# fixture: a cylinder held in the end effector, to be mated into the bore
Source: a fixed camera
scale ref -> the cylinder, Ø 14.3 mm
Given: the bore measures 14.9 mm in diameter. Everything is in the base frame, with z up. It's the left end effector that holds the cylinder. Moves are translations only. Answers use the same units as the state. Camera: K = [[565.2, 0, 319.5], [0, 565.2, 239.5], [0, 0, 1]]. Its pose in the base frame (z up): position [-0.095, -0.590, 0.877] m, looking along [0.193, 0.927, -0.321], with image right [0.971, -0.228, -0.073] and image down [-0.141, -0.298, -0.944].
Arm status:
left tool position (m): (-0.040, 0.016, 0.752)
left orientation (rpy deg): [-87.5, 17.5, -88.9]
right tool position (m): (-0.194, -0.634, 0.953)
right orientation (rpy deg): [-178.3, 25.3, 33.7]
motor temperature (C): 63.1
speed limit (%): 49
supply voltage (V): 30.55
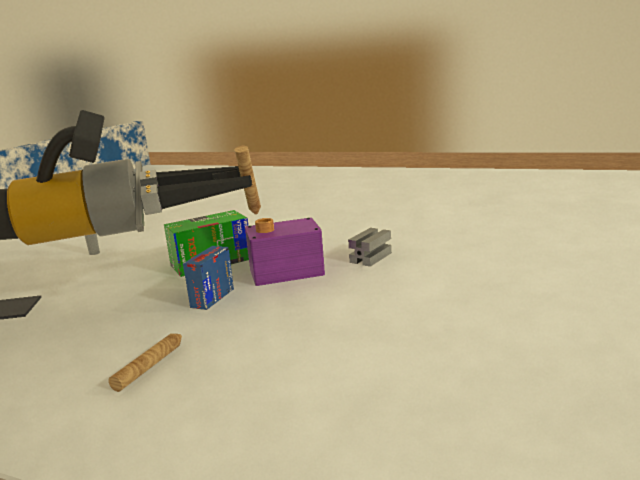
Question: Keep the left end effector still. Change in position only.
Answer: (0.000, 0.000, 0.000)
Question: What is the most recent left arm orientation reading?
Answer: [-87.5, 17.5, -88.9]
